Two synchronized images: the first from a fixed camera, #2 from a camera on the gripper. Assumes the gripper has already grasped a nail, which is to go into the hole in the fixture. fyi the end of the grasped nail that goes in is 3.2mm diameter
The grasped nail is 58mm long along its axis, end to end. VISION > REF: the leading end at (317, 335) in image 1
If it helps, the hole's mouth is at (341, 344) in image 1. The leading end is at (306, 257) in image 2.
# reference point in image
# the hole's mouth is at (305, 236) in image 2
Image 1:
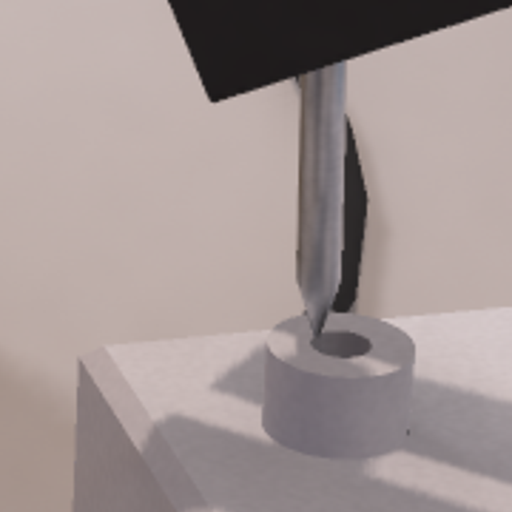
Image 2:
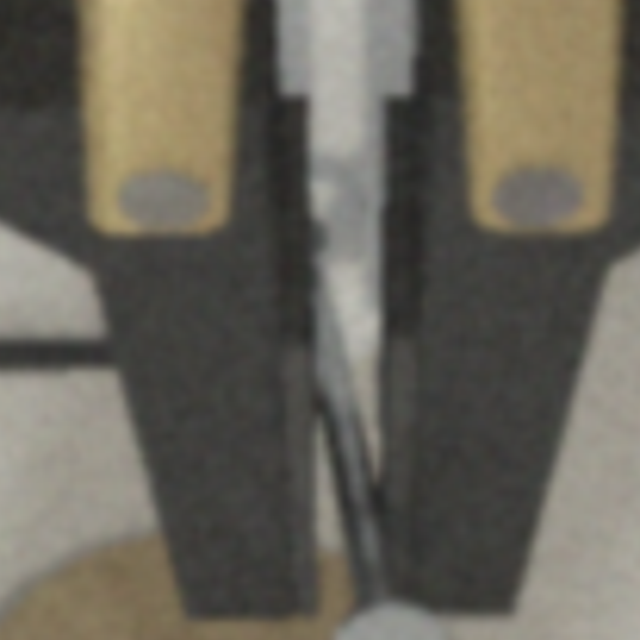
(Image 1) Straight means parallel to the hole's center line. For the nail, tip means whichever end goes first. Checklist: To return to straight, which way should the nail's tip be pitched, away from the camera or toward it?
The tip should be pitched 5° toward the camera.
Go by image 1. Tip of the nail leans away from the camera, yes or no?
Yes
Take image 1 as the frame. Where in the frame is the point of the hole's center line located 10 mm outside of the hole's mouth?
(351, 216)
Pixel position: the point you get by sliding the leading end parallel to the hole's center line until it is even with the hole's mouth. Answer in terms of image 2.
(306, 256)
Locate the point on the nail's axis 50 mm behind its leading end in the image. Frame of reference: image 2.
(375, 579)
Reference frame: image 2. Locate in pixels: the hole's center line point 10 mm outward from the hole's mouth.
(303, 286)
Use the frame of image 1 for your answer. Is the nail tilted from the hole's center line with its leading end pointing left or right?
right
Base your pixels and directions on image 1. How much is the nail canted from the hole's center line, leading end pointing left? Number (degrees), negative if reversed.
-2
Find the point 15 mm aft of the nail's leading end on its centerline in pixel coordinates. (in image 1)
(321, 150)
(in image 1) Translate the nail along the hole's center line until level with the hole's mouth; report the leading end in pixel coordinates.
(316, 337)
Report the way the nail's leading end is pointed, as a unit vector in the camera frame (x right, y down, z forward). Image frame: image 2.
[-0.10, -0.52, 0.85]
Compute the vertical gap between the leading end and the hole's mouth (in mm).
0.2 mm
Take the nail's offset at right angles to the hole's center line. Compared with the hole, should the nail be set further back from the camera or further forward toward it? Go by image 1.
Further forward
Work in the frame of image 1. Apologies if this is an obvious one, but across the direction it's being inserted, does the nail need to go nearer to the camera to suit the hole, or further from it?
nearer
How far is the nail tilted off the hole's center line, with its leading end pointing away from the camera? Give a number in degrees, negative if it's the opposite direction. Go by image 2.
0
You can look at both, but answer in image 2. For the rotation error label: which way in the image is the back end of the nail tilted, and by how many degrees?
Right, 6°
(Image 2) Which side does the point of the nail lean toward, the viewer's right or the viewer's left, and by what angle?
The viewer's left, 6°
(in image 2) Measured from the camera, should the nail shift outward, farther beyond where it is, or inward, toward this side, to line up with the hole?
Inward
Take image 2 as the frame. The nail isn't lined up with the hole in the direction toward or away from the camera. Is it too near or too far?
Too far
